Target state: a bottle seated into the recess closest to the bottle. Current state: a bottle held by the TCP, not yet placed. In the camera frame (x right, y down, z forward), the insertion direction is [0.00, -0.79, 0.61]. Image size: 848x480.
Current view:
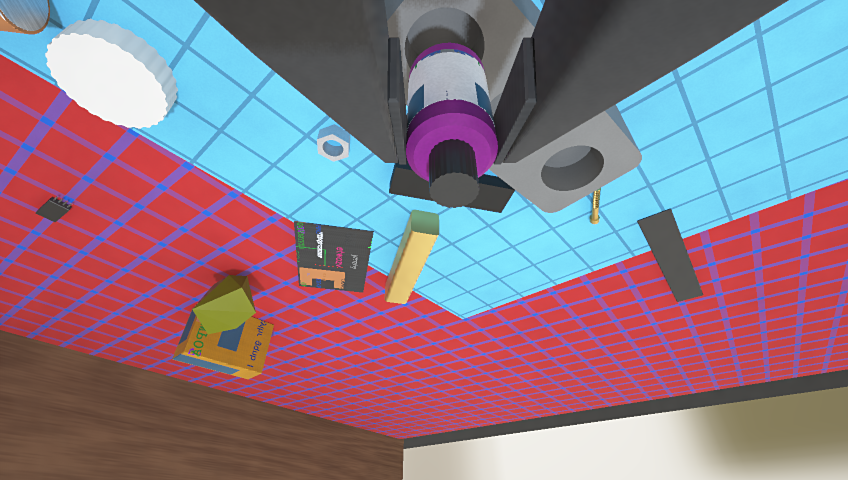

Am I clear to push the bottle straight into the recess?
Yes. It's lined up and straight, so guide it straight in.
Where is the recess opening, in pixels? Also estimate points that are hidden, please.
(444, 50)
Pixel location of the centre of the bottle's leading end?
(446, 77)
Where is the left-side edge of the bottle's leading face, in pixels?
(415, 80)
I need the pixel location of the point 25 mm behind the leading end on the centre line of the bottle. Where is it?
(449, 126)
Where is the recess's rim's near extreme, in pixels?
(441, 7)
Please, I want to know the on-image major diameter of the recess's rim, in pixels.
81
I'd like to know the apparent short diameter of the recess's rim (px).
78
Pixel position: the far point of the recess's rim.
(446, 86)
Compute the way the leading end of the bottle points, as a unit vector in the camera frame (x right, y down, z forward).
[0.00, -0.79, 0.61]
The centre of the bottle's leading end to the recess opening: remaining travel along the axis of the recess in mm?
19 mm
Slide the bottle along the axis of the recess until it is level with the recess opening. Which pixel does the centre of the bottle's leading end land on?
(444, 47)
